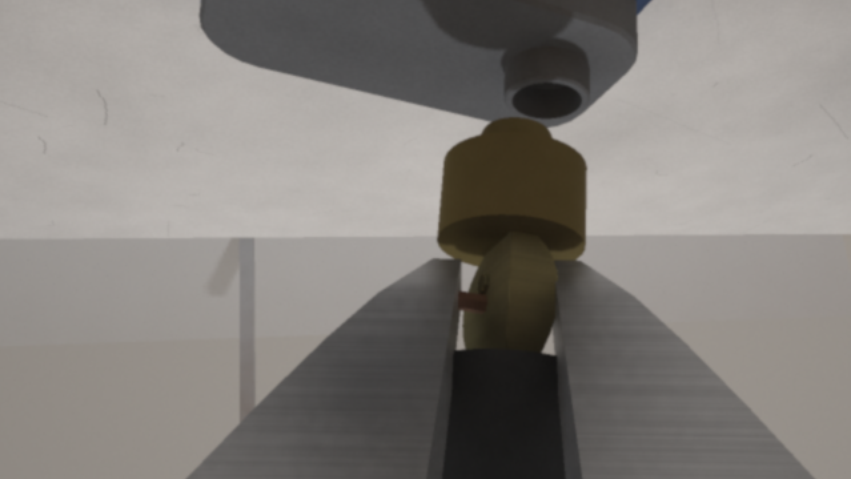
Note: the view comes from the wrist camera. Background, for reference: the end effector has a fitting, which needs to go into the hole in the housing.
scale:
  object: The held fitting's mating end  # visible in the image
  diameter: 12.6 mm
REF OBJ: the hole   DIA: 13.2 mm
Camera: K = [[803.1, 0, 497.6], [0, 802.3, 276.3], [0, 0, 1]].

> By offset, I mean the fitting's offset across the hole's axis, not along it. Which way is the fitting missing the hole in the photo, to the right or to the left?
It's missing it to the left.
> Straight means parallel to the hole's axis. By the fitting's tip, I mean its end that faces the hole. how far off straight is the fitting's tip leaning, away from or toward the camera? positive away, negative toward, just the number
+2°
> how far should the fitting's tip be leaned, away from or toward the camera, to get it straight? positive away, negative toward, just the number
-2°
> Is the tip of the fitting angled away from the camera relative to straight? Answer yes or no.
yes
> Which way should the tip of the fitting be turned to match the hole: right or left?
Left
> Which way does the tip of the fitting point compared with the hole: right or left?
Right
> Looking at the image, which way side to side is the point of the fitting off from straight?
Right
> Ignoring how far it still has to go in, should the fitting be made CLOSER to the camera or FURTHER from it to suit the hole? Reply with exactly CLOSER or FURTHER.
FURTHER
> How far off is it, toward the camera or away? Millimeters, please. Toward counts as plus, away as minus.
+7 mm
